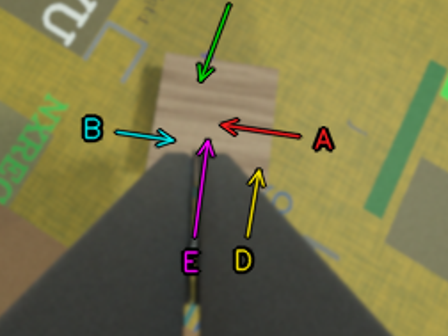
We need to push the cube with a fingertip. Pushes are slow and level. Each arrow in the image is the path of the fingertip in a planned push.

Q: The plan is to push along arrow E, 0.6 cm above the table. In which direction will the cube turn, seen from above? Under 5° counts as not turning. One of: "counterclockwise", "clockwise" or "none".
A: none
